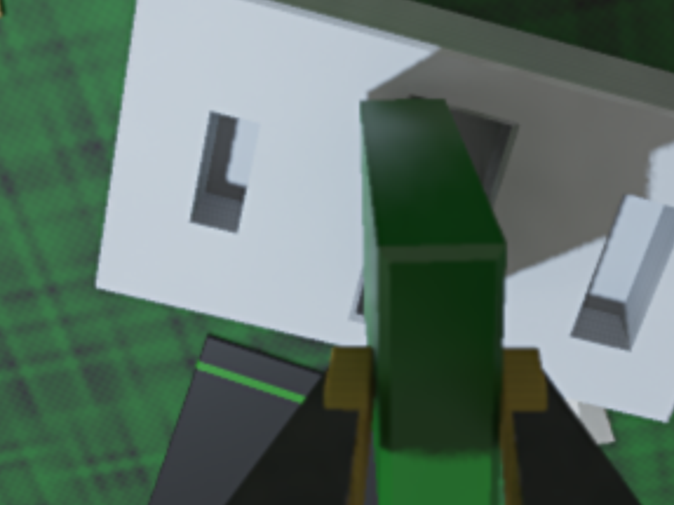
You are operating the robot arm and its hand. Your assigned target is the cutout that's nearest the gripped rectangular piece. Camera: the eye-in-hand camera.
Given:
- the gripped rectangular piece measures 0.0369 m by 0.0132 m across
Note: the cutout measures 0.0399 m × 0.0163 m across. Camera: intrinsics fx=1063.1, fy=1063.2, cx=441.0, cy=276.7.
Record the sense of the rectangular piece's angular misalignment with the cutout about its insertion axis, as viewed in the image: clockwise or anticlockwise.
anticlockwise
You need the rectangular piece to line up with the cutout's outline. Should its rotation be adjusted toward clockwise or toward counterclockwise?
It should be adjusted toward clockwise.
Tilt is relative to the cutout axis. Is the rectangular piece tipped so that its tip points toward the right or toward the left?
Its tip points toward the left.
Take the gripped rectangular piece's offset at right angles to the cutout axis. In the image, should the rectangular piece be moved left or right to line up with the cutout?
Right
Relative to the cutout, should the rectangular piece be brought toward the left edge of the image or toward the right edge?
It should be brought toward the right edge.
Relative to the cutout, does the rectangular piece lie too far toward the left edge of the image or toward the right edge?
It lies too far toward the left edge.
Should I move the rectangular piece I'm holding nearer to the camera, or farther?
I should move it farther.
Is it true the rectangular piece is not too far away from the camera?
Yes
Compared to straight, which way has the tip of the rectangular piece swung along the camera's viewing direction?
Away from the camera
